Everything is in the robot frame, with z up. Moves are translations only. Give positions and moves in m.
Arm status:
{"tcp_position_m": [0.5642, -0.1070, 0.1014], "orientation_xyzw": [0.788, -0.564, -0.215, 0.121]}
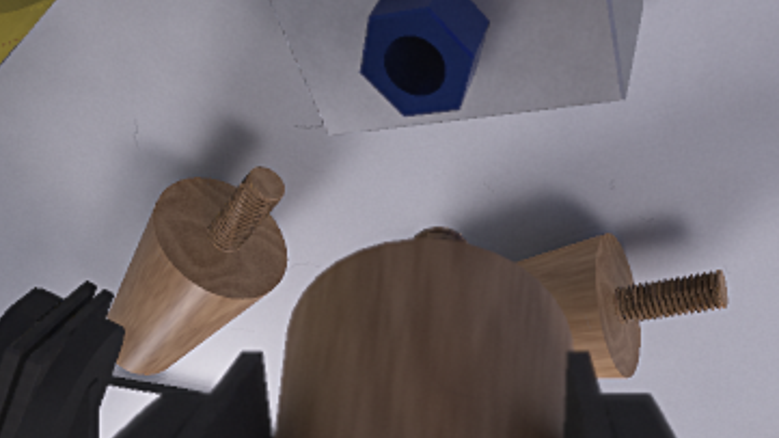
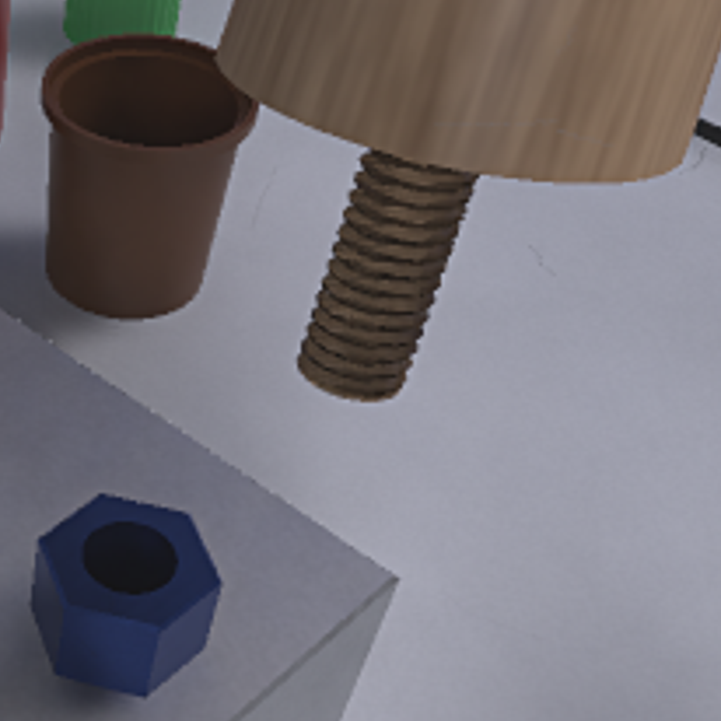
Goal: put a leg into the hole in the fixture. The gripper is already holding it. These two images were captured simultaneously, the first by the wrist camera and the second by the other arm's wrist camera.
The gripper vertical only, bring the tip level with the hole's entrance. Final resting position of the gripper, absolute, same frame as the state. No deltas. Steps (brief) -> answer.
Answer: Now at [0.5642, -0.1070, 0.1014]
Move by [0.0000, 0.0000, -0.0254]
x: 0.5642 + 0.0000 = 0.5642
y: -0.1070 + 0.0000 = -0.1070
z: 0.1014 - 0.0254 = 0.0760
So: [0.5642, -0.1070, 0.0760]

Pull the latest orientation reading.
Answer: [0.788, -0.564, -0.215, 0.121]

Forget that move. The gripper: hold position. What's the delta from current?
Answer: [0.0000, 0.0000, 0.0000]
